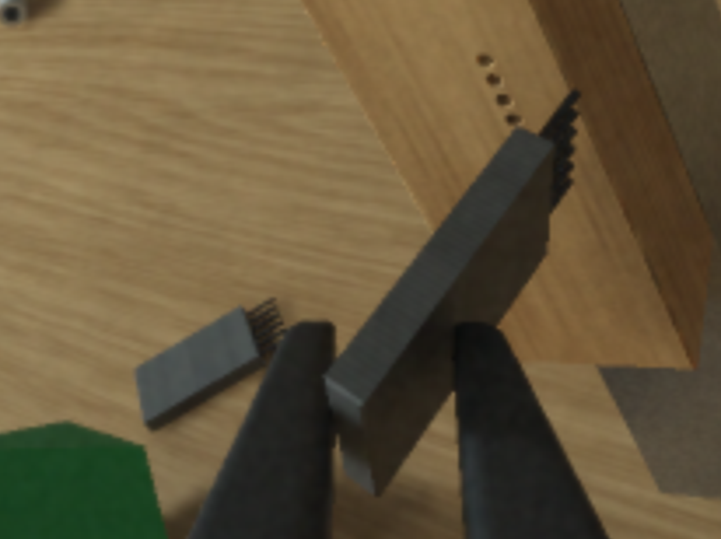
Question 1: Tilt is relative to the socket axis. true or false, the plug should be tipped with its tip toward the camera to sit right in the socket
false
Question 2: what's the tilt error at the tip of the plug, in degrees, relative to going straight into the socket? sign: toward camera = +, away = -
+7°
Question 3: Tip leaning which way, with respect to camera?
Toward the camera.
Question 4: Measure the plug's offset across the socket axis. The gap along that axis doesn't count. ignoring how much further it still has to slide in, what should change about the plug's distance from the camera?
make it farther
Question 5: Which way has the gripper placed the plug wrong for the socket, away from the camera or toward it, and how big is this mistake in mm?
Toward the camera, 0.8 mm.
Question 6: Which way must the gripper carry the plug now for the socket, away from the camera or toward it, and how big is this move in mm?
Away from the camera, 0.8 mm.
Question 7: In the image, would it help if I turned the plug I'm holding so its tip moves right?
No
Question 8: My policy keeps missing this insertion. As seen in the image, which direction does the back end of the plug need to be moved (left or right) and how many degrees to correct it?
Right, 17 degrees
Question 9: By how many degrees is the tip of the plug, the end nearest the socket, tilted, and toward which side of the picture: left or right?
17° to the right
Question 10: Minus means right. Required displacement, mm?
6.1 mm
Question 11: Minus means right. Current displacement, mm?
-6.1 mm
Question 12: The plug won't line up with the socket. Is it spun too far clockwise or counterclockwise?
It's spun 23° too far clockwise.
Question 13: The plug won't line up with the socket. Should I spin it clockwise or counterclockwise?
Spin it 23° counterclockwise.
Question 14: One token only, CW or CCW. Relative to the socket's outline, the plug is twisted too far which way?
CW
